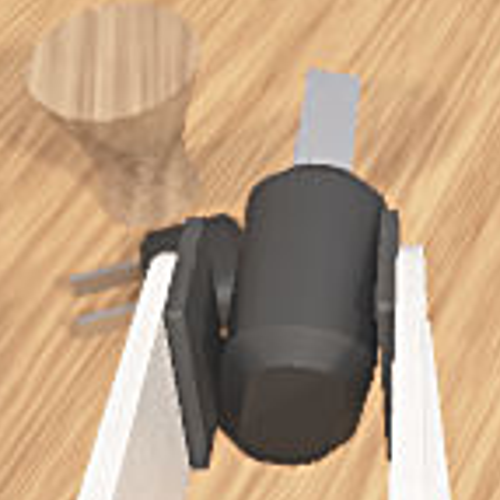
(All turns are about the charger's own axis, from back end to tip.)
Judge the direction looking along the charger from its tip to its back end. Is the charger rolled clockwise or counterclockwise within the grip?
Counterclockwise

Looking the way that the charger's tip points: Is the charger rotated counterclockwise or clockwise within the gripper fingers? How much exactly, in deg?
Clockwise, 12°
